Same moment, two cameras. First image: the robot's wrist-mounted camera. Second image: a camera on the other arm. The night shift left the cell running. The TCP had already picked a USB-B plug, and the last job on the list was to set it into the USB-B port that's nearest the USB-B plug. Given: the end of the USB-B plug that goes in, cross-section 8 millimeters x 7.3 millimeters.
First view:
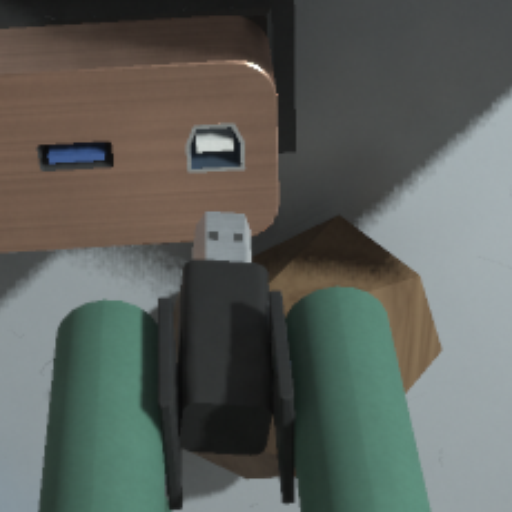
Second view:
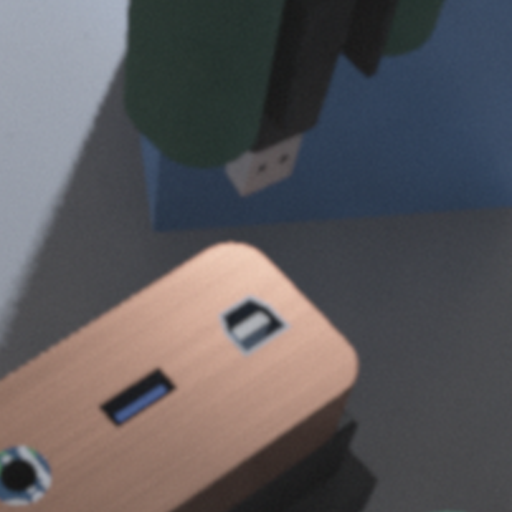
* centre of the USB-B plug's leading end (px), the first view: [222, 230]
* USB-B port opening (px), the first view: [215, 148]
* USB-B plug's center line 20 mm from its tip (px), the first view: [223, 325]
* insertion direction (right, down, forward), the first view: [-0.02, -0.61, 0.80]
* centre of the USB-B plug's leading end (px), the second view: [253, 167]
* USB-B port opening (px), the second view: [251, 323]
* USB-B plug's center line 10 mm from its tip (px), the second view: [264, 124]
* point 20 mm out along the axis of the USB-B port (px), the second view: [266, 251]
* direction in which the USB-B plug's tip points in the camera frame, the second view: [-0.03, 0.32, 0.95]
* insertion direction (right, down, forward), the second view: [0.00, 0.40, 0.92]
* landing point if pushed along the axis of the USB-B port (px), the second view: [229, 298]
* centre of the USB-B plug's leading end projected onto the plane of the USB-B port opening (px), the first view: [215, 117]
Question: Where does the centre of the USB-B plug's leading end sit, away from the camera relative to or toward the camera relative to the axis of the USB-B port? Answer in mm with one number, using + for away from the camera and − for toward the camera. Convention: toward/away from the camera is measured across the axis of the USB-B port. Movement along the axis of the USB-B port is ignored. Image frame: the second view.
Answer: 4.1
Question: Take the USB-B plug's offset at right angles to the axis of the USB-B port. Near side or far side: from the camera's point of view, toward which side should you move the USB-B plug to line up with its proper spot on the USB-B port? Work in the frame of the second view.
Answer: Near side
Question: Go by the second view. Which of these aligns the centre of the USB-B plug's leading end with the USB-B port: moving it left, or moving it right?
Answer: right
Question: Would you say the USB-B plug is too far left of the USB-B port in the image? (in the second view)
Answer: Yes
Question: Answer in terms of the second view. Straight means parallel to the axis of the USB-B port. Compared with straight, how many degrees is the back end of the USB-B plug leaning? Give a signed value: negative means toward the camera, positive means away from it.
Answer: -5°
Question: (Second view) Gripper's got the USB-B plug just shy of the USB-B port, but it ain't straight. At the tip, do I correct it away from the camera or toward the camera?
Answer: Toward
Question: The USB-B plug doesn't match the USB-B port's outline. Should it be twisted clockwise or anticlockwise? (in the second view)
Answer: anticlockwise
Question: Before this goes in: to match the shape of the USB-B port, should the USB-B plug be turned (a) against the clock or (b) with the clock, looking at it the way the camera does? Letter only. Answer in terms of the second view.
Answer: a
